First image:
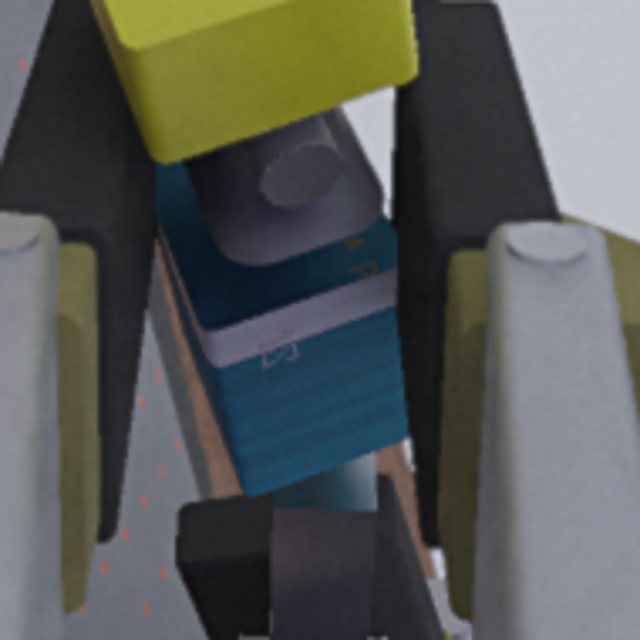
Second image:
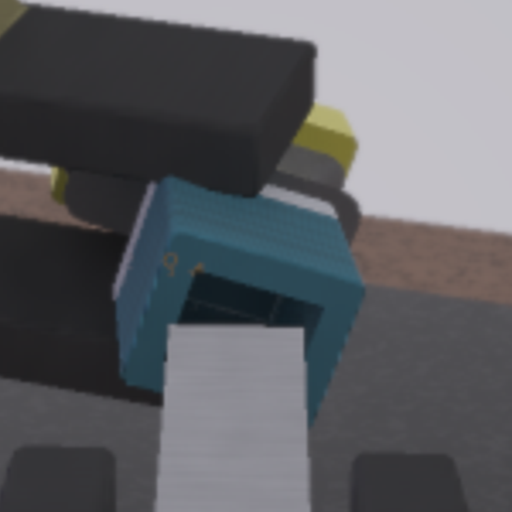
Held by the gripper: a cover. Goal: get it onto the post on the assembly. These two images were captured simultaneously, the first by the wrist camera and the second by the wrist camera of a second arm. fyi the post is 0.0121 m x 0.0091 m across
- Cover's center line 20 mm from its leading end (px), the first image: [270, 224]
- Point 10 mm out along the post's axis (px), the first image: [326, 375]
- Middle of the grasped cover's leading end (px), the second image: [243, 334]
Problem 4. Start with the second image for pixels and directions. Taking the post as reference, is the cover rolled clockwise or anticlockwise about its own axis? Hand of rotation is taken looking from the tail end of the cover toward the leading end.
Anticlockwise
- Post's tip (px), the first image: [323, 453]
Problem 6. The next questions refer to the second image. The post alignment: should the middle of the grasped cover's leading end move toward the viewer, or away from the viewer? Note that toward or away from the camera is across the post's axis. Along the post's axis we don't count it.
Toward
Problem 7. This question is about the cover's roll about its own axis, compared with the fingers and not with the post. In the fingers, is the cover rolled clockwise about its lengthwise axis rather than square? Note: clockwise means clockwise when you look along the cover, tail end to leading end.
No
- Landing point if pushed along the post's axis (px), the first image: [299, 446]
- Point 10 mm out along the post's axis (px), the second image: [236, 310]
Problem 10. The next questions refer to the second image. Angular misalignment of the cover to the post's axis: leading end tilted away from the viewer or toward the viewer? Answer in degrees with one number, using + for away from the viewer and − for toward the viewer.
-8
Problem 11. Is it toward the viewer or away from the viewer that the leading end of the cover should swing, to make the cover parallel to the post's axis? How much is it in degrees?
Away, 8°
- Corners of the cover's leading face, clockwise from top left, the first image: [178, 322], [352, 260], [434, 432], [245, 502]
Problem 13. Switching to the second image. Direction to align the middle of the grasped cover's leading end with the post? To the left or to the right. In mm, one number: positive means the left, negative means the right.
1
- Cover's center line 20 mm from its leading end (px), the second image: [225, 257]
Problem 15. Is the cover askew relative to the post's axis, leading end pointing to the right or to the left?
Right
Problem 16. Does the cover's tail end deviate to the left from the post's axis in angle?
Yes
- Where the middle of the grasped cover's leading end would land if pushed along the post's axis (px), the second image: [242, 388]
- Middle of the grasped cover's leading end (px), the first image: [301, 375]
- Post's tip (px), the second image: [235, 368]
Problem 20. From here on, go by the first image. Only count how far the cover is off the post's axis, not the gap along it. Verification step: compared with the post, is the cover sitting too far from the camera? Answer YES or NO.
YES
